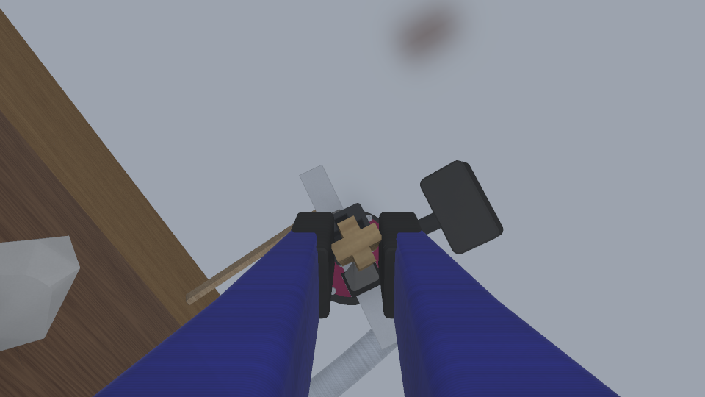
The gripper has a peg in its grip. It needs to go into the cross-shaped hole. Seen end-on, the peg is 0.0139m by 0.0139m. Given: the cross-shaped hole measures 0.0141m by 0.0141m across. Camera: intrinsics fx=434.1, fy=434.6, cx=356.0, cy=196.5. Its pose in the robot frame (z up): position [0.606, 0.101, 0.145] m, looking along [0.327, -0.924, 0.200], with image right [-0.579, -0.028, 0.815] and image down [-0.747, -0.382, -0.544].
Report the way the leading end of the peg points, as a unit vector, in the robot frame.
[0.18, -0.98, 0.10]

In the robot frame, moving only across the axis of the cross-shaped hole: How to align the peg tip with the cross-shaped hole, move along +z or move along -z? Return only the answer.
+z

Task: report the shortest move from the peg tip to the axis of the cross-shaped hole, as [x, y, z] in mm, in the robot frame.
[7.6, 1.6, 1.5]

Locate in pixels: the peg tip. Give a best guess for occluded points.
(356, 251)

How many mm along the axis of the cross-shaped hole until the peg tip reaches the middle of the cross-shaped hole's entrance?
Hard to tell when looking along the axis: about 0 to 10 mm. A look from the side would help.

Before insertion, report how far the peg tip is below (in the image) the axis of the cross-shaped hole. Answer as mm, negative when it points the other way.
7.2

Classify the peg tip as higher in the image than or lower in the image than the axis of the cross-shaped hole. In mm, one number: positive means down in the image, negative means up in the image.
7.2

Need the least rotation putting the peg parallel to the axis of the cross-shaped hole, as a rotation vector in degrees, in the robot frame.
[0, 0, 0]

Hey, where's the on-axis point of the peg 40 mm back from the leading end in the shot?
(356, 243)

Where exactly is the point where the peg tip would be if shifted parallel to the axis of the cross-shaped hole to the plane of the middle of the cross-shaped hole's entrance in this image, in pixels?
(356, 252)

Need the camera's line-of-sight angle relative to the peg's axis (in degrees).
3°

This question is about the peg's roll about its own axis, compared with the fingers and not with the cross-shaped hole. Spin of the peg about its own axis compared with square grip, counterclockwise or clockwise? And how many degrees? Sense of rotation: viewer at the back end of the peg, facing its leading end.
counterclockwise, 27°

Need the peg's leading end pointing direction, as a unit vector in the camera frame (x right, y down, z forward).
[0.00, 0.18, 0.98]

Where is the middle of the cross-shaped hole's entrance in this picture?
(348, 233)

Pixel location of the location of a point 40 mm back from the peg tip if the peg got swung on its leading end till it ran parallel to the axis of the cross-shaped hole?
(356, 243)

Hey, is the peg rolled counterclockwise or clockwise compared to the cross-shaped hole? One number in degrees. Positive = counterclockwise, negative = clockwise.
1
